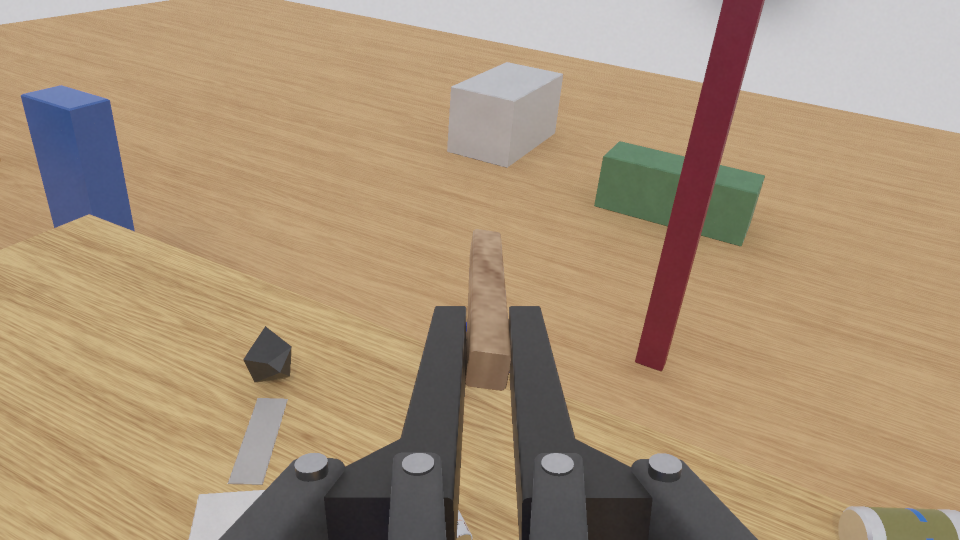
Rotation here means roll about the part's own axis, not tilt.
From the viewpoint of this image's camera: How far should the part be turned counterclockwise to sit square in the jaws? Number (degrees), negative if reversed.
9
